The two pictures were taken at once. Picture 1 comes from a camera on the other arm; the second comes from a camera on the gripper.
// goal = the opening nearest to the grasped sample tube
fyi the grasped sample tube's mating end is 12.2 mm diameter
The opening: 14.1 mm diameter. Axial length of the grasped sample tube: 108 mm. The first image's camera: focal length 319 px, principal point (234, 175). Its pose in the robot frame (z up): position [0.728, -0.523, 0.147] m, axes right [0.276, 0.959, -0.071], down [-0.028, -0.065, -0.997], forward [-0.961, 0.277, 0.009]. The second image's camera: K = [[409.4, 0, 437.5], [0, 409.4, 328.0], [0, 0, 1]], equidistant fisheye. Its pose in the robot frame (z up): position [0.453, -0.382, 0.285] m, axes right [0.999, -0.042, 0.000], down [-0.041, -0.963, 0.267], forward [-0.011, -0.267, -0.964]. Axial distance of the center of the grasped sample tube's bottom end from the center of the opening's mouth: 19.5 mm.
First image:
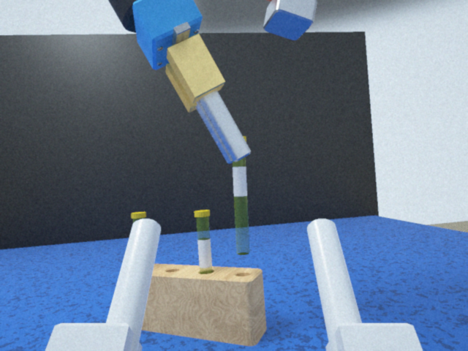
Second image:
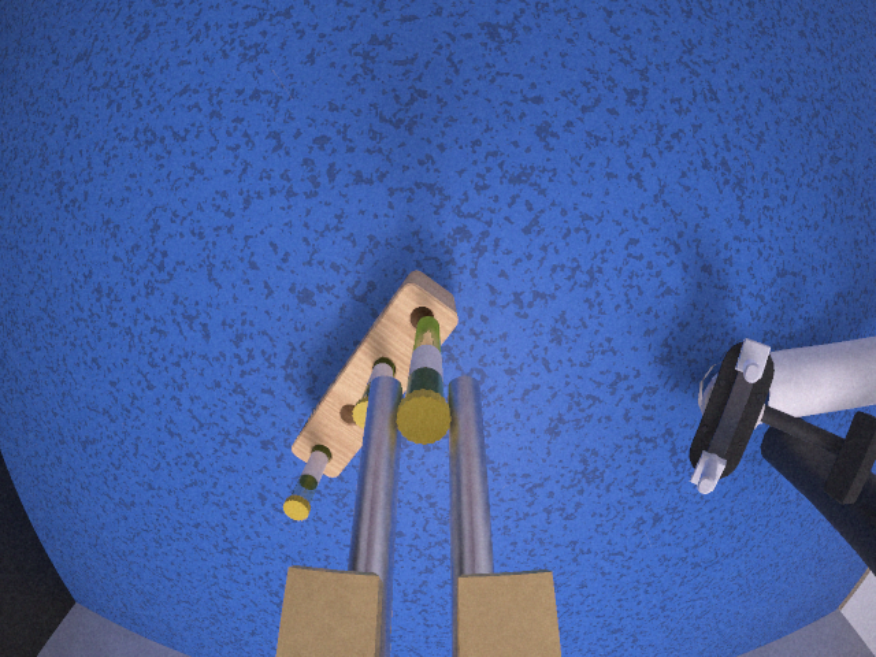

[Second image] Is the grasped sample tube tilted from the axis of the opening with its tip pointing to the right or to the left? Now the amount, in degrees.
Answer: Left, 1 deg
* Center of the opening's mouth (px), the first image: (243, 273)
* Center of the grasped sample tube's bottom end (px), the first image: (243, 253)
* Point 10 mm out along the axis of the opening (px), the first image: (242, 263)
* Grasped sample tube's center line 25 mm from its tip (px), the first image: (241, 226)
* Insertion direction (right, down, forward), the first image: [0.07, 1.00, -0.01]
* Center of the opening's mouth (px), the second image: (421, 318)
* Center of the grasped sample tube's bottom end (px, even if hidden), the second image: (428, 327)
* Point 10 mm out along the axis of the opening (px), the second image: (421, 323)
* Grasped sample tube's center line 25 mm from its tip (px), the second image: (427, 339)
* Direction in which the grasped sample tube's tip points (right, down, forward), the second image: [-0.01, -0.24, 0.97]
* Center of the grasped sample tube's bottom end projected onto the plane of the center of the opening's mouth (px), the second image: (429, 318)
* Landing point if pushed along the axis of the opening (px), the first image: (244, 274)
